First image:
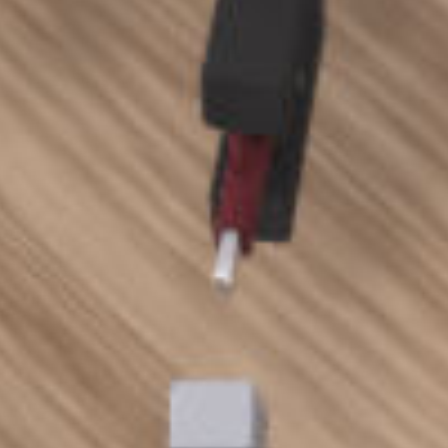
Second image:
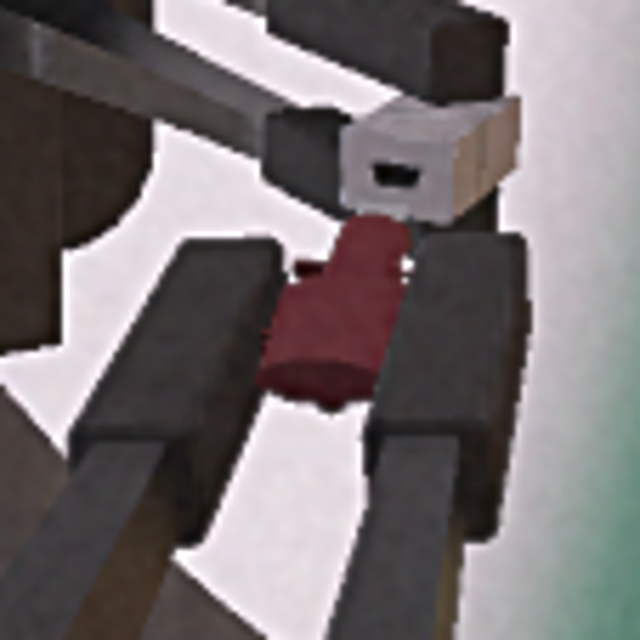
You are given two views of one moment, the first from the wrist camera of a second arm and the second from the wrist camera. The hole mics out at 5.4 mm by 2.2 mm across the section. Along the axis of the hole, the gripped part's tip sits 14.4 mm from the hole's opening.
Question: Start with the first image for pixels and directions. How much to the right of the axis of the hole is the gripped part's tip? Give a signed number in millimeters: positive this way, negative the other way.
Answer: -0.2

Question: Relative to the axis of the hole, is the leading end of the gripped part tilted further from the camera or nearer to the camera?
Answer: Nearer

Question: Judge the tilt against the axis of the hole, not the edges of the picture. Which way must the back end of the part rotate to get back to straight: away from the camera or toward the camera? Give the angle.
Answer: Toward the camera, 13°

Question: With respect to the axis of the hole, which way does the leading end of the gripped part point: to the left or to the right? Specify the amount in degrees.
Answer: Left, 7°

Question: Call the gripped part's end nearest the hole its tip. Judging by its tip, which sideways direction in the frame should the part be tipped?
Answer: Right

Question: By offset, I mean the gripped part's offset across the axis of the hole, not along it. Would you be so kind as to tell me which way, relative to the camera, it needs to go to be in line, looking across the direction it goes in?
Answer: Toward the camera

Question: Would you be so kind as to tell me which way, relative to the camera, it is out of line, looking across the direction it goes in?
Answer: Away from the camera

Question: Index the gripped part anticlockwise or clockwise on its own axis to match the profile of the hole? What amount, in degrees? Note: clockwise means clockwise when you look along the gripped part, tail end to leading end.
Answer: Hard to tell from this view: probably between 10° clockwise and 22° anticlockwise. I'd look again from closer, or from another side.
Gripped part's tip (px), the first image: (224, 288)
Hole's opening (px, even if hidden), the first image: (221, 396)
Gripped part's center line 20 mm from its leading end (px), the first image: (249, 152)
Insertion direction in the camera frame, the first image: [0.00, 0.97, -0.24]
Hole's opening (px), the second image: (395, 175)
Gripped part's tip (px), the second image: (384, 211)
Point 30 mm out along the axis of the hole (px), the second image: (270, 261)
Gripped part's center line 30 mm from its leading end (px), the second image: (335, 346)
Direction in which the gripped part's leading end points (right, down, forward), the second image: [0.01, -0.36, 0.93]
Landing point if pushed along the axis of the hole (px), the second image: (437, 173)
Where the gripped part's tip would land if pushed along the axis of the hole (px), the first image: (219, 407)

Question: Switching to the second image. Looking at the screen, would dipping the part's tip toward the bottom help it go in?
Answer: Yes

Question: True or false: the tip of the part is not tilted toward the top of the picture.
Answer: False

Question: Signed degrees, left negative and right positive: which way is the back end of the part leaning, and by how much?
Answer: +14°

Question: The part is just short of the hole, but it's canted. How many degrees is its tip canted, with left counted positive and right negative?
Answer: +14°
